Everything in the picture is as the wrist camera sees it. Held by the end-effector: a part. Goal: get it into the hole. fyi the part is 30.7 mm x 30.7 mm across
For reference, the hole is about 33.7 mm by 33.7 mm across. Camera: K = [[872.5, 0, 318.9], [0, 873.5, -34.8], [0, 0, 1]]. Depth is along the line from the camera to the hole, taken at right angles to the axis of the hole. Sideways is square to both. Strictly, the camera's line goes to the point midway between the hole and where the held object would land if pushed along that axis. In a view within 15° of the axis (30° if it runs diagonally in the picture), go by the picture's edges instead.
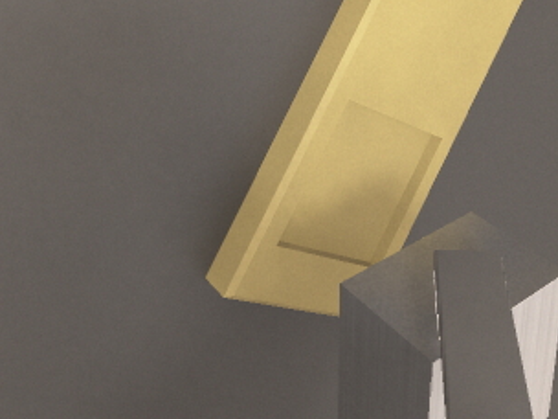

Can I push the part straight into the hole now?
No. Tilt the part's rear end 2° closer to the camera, pivoting on its leading end. Turn it 34° clockwise, as seen from its rear end. Shift the part 14.5 mm up in the image and 13.7 mm farther from the camera. Then guide it straight in.

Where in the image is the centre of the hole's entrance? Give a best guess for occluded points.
(364, 188)

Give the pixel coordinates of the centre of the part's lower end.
(405, 317)

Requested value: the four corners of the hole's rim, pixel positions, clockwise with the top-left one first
(349, 99), (442, 138), (378, 269), (276, 245)

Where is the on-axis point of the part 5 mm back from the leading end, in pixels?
(425, 333)

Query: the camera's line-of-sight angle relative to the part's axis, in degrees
59

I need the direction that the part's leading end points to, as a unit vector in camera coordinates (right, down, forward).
[-0.62, -0.27, 0.74]

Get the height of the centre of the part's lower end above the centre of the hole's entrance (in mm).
36.0

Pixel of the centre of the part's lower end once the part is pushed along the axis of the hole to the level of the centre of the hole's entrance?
(289, 218)

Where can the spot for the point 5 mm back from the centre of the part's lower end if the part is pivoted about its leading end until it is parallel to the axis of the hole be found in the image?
(424, 333)
